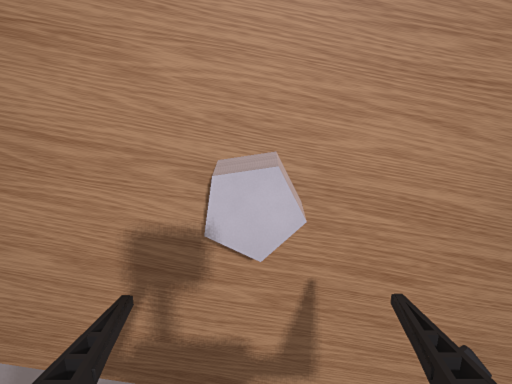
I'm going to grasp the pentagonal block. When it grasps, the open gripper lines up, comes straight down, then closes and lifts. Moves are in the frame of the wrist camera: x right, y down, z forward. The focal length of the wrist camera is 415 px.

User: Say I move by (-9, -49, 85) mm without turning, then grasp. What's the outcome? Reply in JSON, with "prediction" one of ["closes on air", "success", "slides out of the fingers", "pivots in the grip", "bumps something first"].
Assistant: {"prediction": "success"}
